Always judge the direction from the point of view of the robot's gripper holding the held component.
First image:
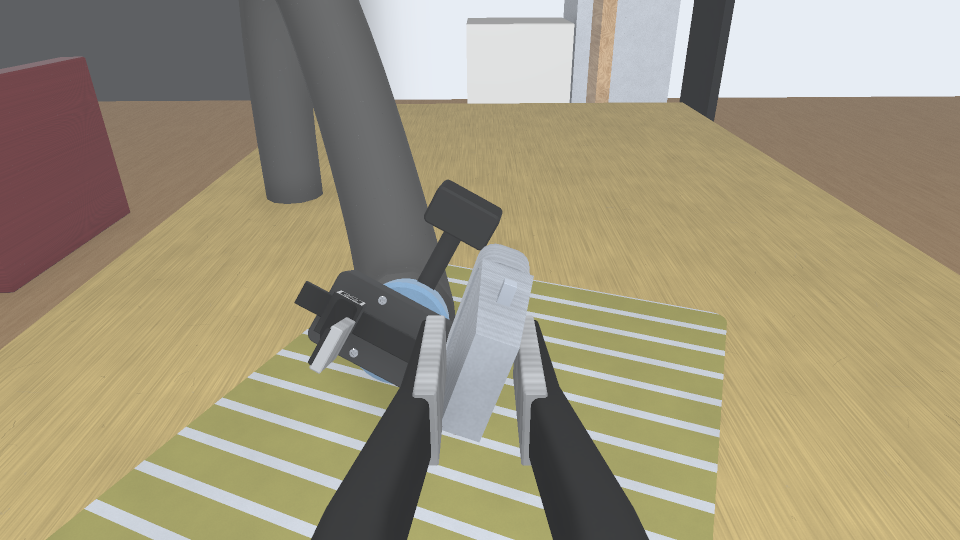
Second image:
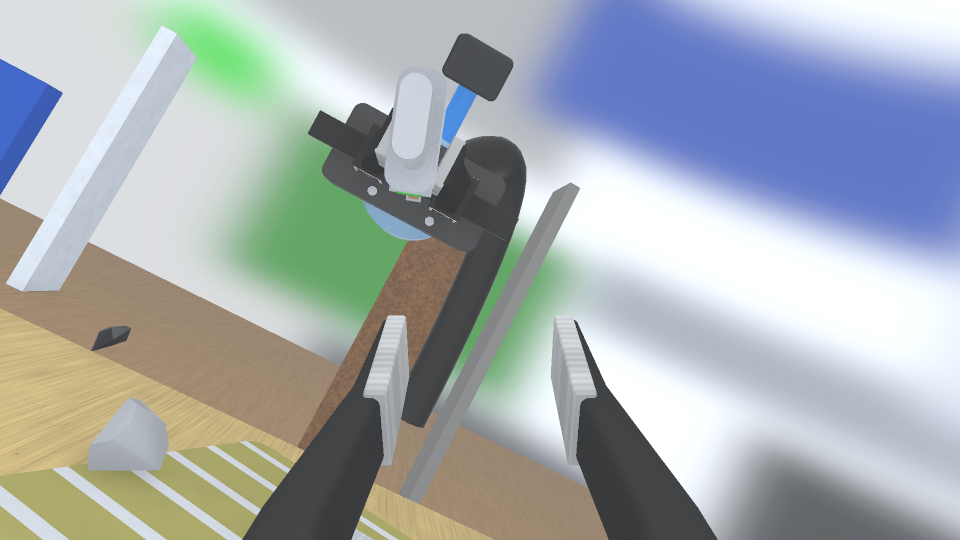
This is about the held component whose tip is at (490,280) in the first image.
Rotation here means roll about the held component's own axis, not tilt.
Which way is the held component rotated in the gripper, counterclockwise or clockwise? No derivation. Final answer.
Clockwise
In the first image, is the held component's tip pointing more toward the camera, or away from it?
Away
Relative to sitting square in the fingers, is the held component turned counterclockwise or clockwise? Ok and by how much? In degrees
Clockwise, 19°
